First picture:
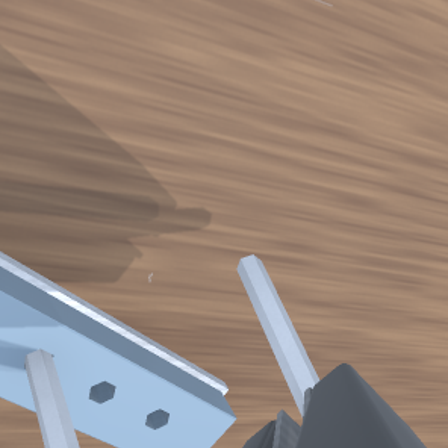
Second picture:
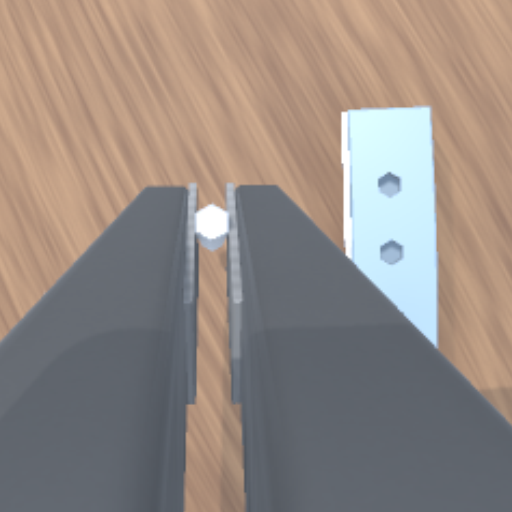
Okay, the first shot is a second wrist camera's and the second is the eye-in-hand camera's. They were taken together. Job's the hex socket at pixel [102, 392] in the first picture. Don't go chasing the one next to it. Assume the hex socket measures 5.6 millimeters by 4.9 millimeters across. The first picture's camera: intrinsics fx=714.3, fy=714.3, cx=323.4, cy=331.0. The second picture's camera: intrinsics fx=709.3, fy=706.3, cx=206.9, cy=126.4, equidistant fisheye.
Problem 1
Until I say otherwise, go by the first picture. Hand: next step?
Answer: Tilt the held bit's back end 7.9° right and 6.7° toward the camera, pivoting on its tip. Move the held bit 36.5 mm left and 12.4 mm away from the camera. Then slide it straight in.

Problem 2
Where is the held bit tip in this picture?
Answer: (248, 264)

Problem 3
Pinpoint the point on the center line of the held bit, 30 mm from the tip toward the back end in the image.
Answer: (299, 372)

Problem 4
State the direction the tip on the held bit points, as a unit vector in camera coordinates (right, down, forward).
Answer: [-0.35, -0.66, 0.67]

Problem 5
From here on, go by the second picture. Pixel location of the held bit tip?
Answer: (212, 239)

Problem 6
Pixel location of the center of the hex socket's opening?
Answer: (391, 252)

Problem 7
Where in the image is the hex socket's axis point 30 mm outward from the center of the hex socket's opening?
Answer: (405, 258)

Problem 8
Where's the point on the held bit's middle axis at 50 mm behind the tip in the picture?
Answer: (212, 227)

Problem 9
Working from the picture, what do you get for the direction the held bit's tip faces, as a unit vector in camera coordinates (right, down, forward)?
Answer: [0.01, 0.20, 0.98]

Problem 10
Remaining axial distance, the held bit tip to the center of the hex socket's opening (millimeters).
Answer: 2.5 mm

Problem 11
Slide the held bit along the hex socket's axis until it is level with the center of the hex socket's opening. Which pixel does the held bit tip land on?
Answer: (214, 239)

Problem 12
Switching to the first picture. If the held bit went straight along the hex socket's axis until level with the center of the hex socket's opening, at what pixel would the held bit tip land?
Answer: (244, 258)
